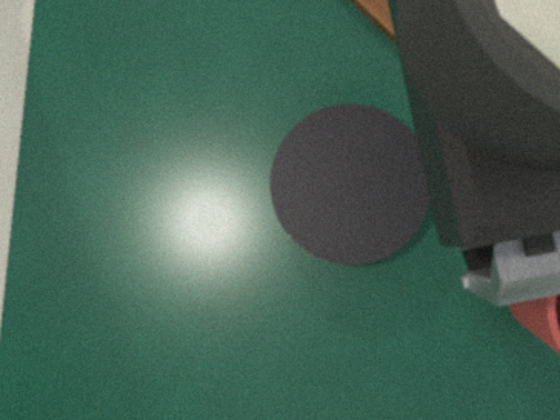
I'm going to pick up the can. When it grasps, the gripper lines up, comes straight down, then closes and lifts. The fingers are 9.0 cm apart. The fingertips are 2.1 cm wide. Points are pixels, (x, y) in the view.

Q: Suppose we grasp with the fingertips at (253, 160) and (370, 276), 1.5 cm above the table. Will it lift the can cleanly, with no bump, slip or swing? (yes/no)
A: yes
